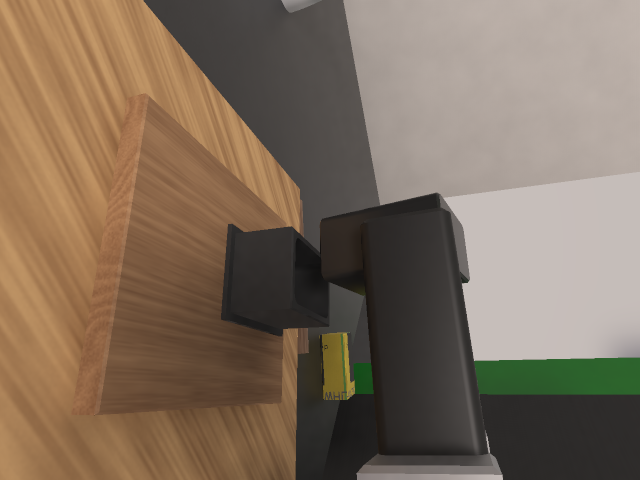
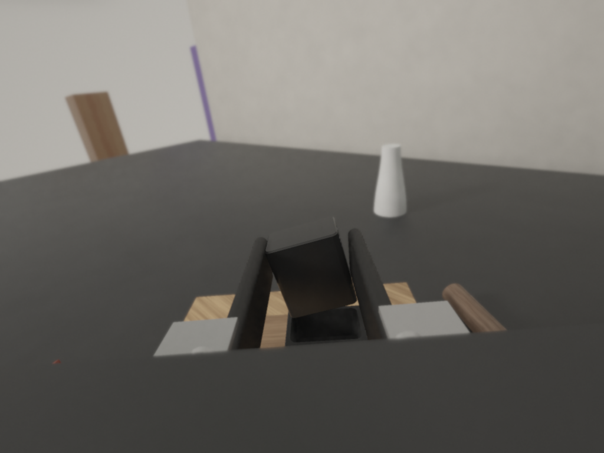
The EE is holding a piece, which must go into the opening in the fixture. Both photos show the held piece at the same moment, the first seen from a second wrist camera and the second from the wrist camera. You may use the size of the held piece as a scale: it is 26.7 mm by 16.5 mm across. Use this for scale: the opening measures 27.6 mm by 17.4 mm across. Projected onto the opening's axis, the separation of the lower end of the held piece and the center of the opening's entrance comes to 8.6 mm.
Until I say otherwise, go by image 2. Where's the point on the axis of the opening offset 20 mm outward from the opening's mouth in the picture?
(321, 283)

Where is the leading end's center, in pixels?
(322, 298)

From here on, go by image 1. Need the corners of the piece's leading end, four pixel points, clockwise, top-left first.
(319, 219), (360, 245), (363, 295), (320, 277)

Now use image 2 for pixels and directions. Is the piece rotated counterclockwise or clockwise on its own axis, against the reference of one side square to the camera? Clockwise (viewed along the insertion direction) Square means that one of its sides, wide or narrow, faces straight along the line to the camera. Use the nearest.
Clockwise

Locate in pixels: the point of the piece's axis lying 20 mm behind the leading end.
(308, 257)

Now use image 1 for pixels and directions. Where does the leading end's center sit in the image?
(342, 259)

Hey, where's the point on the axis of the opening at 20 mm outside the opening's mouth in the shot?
(384, 274)

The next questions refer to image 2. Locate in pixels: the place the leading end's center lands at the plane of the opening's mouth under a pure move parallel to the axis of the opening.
(324, 315)

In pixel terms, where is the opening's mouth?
(324, 324)

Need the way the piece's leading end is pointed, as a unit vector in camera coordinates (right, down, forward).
[0.30, 0.87, 0.39]

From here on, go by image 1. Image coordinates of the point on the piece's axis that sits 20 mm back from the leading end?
(413, 247)

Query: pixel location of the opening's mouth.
(313, 280)

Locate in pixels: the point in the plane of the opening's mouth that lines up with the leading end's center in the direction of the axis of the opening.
(313, 262)

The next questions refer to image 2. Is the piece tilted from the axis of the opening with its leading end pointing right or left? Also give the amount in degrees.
11° right

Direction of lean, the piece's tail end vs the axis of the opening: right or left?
Left

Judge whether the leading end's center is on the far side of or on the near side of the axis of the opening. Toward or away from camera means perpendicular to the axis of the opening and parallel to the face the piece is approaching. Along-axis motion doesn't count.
Far side

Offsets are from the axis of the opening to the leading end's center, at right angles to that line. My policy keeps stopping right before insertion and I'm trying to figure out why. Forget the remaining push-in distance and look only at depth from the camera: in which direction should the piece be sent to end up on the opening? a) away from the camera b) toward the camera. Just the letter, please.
b

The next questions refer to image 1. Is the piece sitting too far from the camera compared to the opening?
Yes

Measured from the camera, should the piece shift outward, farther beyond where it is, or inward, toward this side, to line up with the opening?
Inward
